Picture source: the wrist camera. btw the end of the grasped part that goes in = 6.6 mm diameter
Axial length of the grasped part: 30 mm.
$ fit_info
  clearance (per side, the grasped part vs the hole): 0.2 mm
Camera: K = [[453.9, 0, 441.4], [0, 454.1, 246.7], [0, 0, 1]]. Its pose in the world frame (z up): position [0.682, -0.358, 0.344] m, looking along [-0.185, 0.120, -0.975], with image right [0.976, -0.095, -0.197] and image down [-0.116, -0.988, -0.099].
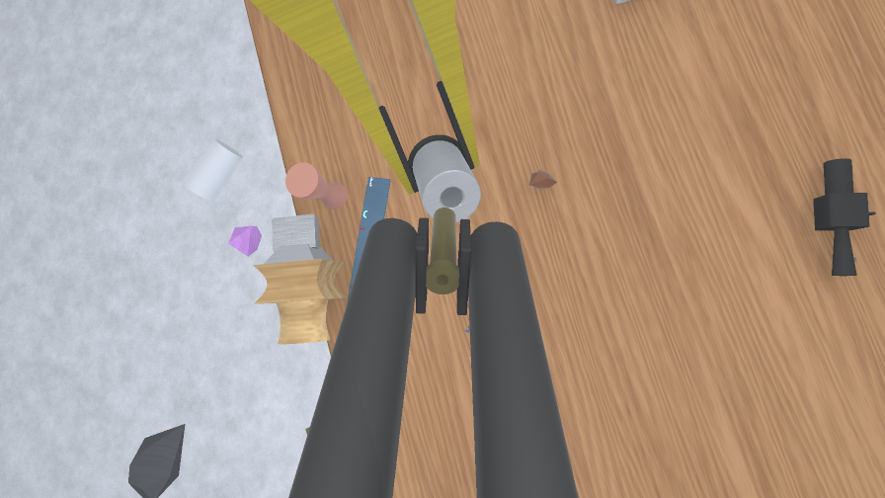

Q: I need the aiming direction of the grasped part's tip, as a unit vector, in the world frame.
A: [-0.07, 0.64, -0.77]
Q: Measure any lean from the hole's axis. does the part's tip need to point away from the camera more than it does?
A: no
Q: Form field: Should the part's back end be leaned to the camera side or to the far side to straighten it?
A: The back end should be leaned 4° to the far side.
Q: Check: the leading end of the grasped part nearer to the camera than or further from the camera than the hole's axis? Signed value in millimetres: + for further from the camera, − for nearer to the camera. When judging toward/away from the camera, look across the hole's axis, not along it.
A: 0
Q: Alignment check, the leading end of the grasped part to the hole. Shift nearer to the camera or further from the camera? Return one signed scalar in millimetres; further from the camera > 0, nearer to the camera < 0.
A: 0
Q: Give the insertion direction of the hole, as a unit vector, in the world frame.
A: [-0.26, 0.65, -0.71]
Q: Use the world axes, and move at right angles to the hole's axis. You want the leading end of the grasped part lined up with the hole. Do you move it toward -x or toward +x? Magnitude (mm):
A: +x, 4 mm
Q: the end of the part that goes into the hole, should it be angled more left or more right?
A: left
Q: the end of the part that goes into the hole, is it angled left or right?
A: right
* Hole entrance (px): (452, 198)
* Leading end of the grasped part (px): (444, 217)
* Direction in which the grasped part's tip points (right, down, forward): [0.02, -0.55, 0.84]
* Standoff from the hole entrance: 8 mm
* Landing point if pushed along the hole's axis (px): (439, 204)
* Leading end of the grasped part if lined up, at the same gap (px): (457, 210)
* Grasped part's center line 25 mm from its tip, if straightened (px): (462, 267)
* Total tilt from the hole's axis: 11°
